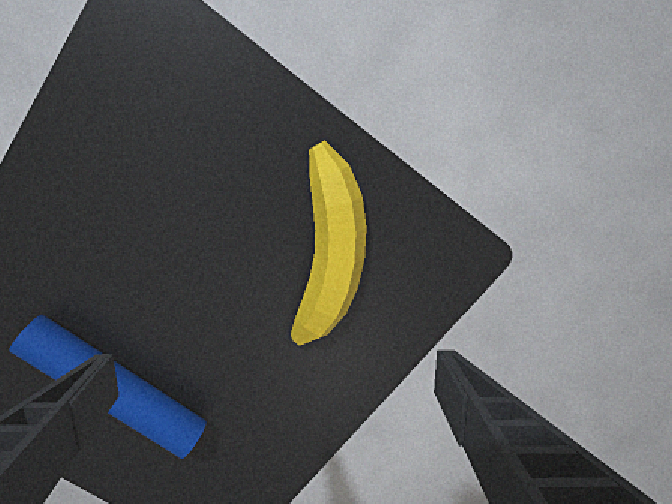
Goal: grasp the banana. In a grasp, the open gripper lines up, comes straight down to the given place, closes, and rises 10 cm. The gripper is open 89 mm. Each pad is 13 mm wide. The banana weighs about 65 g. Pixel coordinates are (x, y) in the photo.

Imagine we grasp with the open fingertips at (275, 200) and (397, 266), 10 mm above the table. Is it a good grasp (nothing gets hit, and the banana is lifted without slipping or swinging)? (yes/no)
yes
